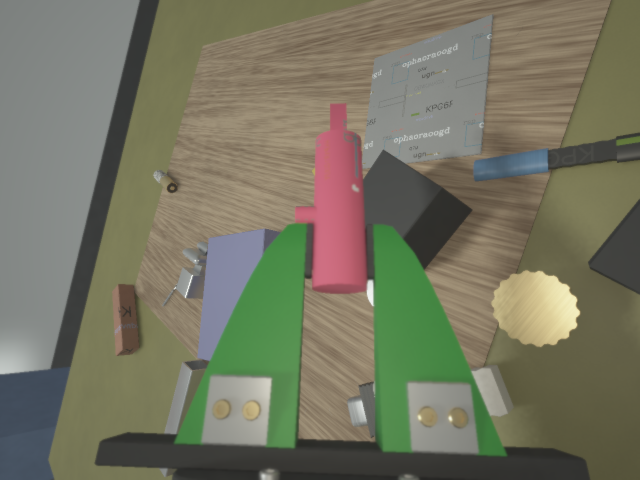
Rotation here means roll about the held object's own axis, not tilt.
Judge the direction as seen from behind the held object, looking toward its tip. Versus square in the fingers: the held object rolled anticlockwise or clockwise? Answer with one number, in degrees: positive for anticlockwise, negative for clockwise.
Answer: +1
